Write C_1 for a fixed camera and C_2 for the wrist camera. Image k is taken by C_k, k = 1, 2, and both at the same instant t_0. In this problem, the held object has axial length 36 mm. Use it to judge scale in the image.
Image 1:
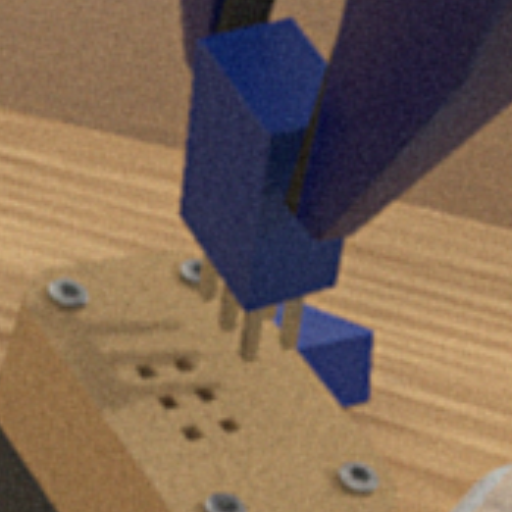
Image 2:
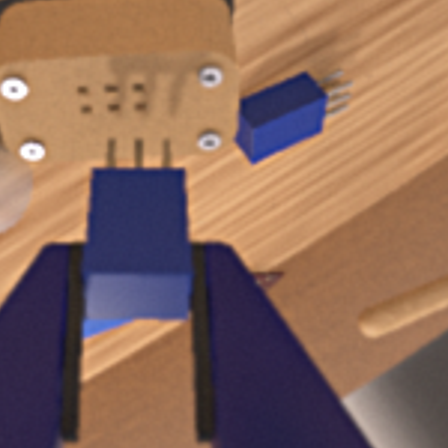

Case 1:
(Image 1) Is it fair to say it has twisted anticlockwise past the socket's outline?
No

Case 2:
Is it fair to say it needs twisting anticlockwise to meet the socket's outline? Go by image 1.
Yes

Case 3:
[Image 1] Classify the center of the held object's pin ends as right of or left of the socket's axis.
Right

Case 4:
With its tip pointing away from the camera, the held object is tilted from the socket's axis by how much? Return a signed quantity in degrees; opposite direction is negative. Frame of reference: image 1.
10

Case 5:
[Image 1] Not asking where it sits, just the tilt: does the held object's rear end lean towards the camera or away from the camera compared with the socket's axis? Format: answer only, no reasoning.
Towards

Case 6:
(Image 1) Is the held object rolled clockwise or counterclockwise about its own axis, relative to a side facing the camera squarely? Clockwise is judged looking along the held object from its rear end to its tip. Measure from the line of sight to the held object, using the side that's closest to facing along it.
Counterclockwise

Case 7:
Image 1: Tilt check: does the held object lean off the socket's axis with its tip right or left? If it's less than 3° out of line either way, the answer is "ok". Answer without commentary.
Right

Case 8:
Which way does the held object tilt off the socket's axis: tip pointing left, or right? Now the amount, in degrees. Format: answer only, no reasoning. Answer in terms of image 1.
Right, 9°

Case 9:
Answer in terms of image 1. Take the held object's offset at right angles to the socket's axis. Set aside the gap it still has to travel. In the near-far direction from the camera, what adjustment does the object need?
Move it nearer the camera.

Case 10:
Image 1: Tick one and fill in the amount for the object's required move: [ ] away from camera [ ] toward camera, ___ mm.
Toward camera, 9.3 mm
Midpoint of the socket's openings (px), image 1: (187, 397)
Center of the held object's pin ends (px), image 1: (246, 320)
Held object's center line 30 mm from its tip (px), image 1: (275, 118)
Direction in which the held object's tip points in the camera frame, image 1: [-0.14, 0.63, 0.77]
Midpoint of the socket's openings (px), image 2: (112, 99)
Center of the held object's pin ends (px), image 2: (139, 153)
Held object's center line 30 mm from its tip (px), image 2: (137, 270)
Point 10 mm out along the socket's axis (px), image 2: (111, 141)
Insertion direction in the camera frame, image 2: [0.00, -0.85, 0.53]
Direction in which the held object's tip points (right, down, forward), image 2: [0.02, -0.70, 0.71]
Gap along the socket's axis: 6.0 mm
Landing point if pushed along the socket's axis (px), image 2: (138, 129)
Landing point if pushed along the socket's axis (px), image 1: (231, 359)

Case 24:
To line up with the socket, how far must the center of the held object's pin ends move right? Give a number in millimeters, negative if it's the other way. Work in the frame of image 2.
-5.1
